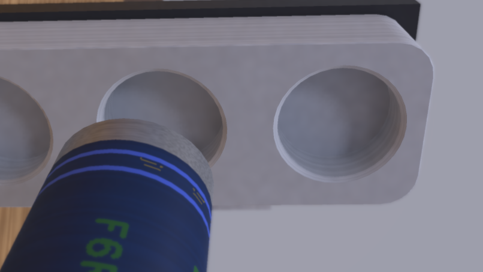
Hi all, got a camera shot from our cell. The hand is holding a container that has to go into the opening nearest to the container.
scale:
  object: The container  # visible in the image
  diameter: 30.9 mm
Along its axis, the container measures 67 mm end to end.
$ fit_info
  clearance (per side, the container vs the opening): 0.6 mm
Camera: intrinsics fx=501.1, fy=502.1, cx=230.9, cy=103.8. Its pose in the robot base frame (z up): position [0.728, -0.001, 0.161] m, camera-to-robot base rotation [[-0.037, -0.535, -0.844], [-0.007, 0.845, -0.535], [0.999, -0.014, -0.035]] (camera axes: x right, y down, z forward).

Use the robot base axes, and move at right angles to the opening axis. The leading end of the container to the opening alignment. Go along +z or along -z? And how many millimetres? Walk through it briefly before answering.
Move right ≈ 1.9 mm, along [-0.31, 0.19, 0.93]
Move to the far side ≈ 6.4 mm, along [-0.79, 0.50, -0.36]
z: 1.9 × 0.93 + 6.4 × -0.36 = -0.5 mm
Final answer: 0.5 mm -z
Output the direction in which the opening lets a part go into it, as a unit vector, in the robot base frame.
[-0.54, -0.84, 0.00]
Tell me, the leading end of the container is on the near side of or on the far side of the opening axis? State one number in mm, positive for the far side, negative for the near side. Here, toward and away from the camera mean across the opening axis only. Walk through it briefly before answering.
Leading end at (137, 176), opening at (161, 129)
Gap along the axis ≈ 32.1 mm
Pushed straight in, it lands at (161, 106)
Its miss has a component of 21.8 px to the near side
Scale that way ≈ 3.4 px/mm
Offset = 21.8 / 3.4 = 6.4 mm
Final answer: -6.4
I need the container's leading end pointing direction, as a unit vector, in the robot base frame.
[-0.41, -0.91, 0.01]
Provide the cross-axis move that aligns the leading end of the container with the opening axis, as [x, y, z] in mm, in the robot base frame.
[-5.6, 3.6, -0.5]
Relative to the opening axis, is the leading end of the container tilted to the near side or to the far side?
near side
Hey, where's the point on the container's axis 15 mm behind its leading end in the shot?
(120, 234)
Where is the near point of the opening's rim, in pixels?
(179, 76)
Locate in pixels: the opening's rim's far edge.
(145, 177)
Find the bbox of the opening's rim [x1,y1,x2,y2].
[101, 73, 222, 180]
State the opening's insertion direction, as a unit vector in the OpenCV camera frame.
[0.03, -0.43, 0.90]
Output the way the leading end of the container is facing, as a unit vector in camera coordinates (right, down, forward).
[0.03, -0.55, 0.84]
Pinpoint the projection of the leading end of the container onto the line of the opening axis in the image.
(138, 203)
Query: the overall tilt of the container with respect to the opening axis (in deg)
8
